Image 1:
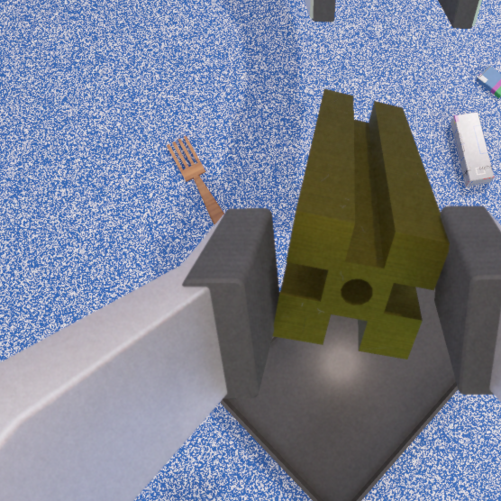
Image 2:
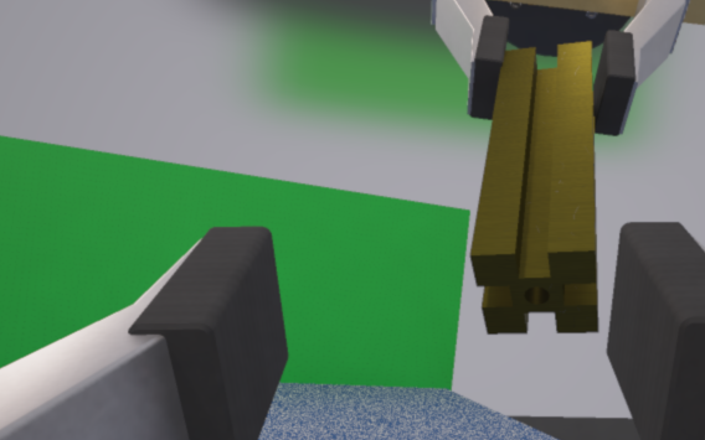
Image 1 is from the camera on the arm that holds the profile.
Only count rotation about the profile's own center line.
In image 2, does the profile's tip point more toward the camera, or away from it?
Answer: Toward
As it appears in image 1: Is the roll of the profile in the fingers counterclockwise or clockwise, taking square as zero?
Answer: Clockwise
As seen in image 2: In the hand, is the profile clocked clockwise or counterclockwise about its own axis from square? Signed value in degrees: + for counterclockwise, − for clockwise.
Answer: +14
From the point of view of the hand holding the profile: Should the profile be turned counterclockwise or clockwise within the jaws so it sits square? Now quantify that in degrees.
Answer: Counterclockwise, 14°
